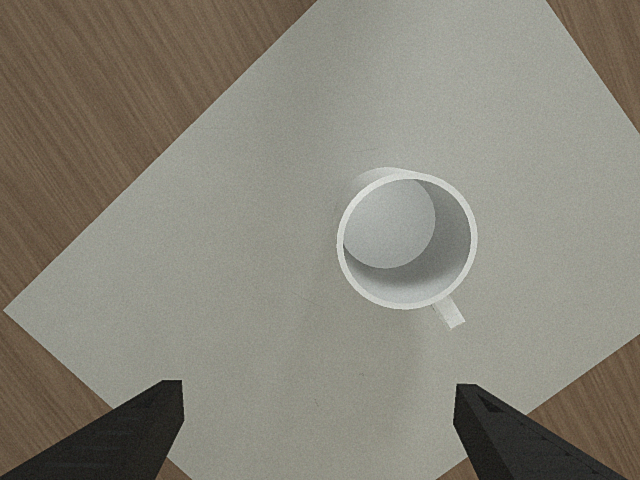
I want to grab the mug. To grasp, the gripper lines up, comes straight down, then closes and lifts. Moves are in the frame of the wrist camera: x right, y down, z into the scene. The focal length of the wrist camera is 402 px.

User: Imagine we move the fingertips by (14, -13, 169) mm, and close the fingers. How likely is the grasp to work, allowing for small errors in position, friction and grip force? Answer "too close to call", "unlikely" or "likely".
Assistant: unlikely

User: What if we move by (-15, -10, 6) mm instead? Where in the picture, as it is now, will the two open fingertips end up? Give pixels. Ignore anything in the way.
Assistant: (131, 353) and (386, 356)

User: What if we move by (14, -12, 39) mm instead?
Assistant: (264, 318) and (458, 321)
